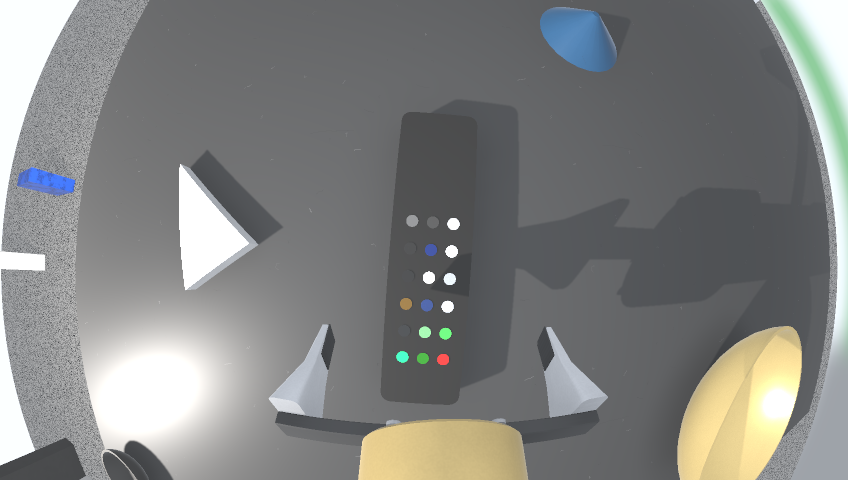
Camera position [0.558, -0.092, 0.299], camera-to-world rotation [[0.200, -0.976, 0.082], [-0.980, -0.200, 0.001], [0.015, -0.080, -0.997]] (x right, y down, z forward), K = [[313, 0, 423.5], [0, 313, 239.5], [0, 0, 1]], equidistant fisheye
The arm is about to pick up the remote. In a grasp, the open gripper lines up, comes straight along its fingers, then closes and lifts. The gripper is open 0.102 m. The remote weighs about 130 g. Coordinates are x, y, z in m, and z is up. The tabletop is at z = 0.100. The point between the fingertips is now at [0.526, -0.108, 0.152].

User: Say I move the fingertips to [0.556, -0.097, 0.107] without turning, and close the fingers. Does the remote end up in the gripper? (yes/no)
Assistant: yes
